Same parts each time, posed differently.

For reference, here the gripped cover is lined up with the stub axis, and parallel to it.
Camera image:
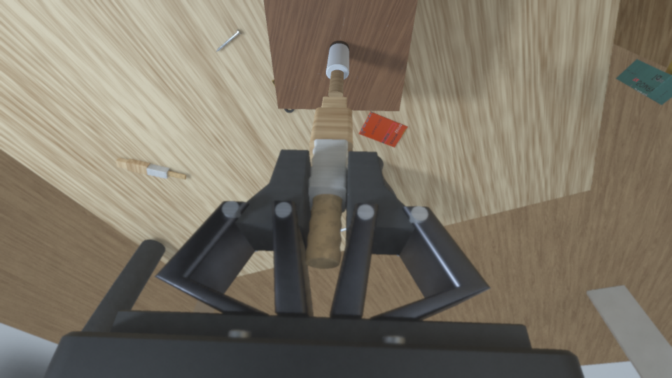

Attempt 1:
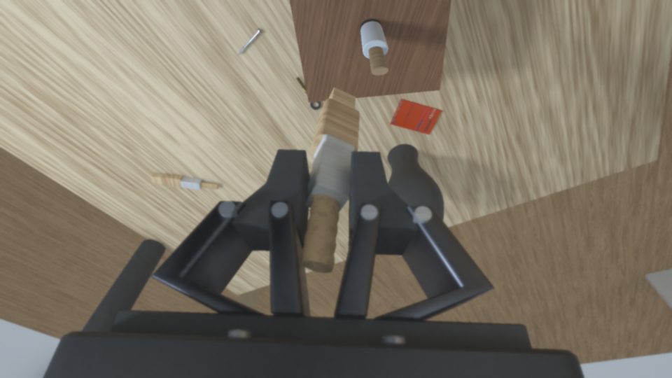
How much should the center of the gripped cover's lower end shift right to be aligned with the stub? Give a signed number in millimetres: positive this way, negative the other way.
+19.7
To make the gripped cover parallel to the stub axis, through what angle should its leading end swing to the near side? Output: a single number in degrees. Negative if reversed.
-3
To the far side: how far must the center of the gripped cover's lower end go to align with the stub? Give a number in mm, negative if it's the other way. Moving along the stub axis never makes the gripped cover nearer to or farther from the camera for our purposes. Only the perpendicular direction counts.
-10.7
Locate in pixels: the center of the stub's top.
[379, 71]
